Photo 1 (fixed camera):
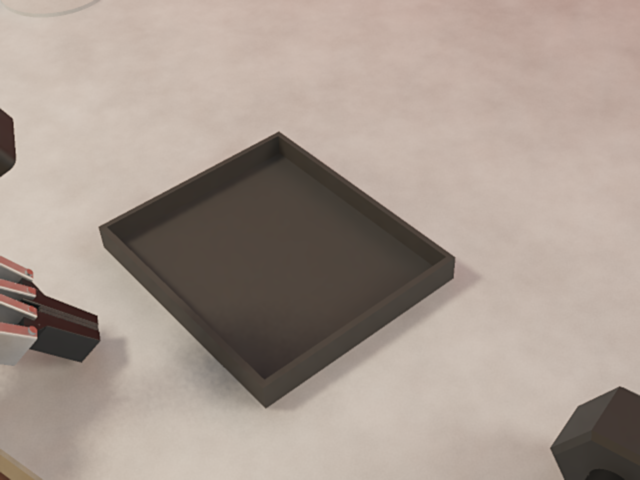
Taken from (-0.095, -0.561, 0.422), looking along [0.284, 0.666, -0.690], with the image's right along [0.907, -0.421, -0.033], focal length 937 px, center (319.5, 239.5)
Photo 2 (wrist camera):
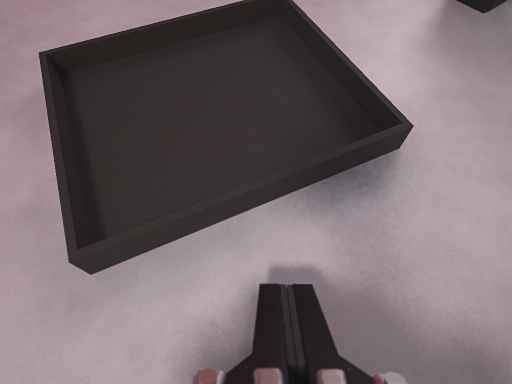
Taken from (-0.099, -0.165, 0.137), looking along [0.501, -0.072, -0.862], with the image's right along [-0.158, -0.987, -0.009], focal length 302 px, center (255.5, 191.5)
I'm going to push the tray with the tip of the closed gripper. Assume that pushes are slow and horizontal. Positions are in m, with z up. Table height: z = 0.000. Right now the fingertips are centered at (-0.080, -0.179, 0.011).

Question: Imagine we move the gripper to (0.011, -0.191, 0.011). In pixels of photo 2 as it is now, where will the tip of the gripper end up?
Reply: (273, 130)

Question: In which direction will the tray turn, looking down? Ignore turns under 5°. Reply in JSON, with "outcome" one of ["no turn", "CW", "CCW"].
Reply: {"outcome": "CCW"}

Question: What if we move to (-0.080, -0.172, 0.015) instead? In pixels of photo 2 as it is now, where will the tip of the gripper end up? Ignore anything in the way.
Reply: (268, 307)

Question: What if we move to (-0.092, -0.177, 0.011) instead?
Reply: (286, 341)

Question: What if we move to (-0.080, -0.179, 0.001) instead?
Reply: (283, 310)
